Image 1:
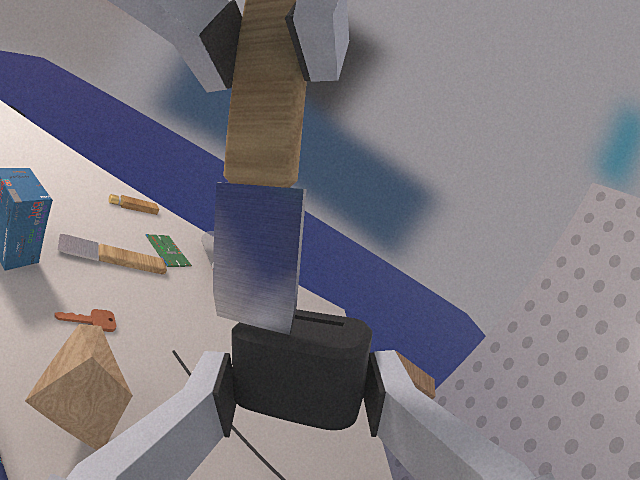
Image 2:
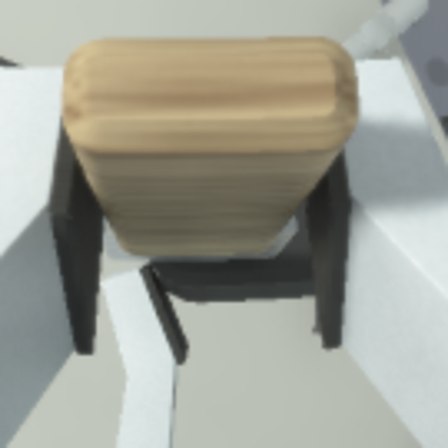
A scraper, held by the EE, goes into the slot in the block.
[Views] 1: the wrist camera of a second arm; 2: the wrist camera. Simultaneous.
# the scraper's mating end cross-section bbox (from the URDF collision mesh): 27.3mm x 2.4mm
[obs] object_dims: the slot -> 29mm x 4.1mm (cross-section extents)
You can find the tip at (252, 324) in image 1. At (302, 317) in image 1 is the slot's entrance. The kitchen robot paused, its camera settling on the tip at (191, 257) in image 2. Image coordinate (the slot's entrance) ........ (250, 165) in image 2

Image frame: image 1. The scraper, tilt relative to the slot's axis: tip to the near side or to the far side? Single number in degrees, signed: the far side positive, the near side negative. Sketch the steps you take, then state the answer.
If it were straight, the scraper would be seen about 68° from end-on
It's seen about 64° from end-on
Its back end leans 68 - 64 = 4° to the near side, so its tip points to the far side
Answer: 4

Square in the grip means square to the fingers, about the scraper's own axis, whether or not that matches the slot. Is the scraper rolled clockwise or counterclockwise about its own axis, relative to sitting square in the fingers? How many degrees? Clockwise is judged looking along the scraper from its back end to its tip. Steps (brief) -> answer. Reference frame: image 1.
Across its tip, its midline runs from (217, 315) to (290, 334)
Square in the fingers, that would run from (217, 315) to (290, 334)
So it's rolled about 0°
Answer: 0°

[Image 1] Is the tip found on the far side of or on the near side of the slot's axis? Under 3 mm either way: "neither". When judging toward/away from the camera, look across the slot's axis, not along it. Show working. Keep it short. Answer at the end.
Image 1: tip at (252, 324), slot at (302, 317)
Image 2: tip at (191, 257), slot at (250, 165)
Let g be the gap along the axis, d the offset away from image 1's camera, and s the offset to the right in image 1
s ≈ -16.5 mm
In image 1 it looks -3.4 mm out along the axis: 0.94 g + 0.35 d + 0.03 s = -3.4
In image 2 it looks -17.2 mm out along the axis: 0.24 g + 0.85 d + 0.46 s = -17.2
Solving: g = 1.3 mm, d = -11.7 mm
Answer: near side

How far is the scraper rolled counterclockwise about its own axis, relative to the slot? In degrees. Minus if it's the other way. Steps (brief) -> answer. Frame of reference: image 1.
Across its tip, its midline runs from (217, 315) to (290, 334)
Matched to the slot, that would run from (217, 315) to (290, 333)
So it's rolled about 1° clockwise
Answer: -1

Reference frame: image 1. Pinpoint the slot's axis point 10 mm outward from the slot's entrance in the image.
(304, 289)

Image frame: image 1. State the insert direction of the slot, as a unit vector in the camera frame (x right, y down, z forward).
[-0.06, 0.99, 0.12]

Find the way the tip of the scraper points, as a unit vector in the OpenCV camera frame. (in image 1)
[-0.09, 0.98, 0.19]

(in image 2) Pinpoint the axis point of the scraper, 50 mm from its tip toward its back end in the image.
(196, 218)

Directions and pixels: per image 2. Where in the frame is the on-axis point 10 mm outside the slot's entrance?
(251, 151)

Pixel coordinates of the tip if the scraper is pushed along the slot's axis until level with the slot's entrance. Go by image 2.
(191, 258)

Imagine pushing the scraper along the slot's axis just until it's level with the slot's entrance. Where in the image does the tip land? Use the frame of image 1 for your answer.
(252, 328)
